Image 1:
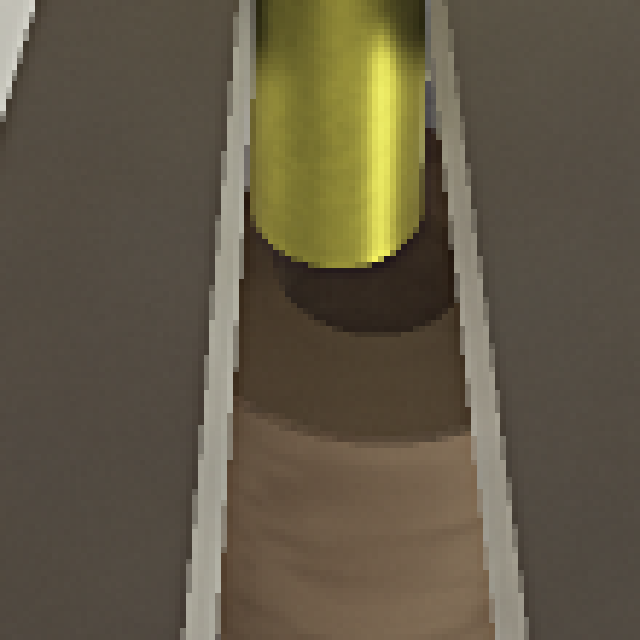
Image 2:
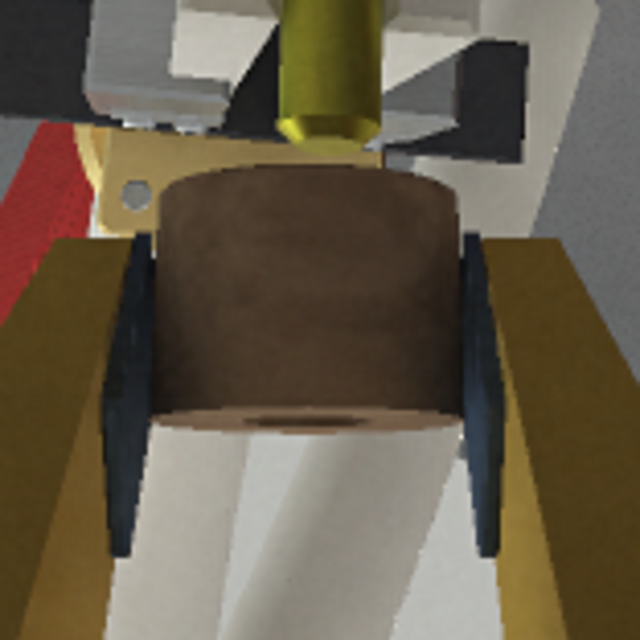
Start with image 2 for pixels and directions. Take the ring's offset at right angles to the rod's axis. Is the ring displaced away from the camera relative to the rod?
No
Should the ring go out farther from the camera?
Yes
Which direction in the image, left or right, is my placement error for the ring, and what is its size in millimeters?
Left, 2 mm
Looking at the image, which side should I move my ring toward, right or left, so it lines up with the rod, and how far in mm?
Right, 2 mm
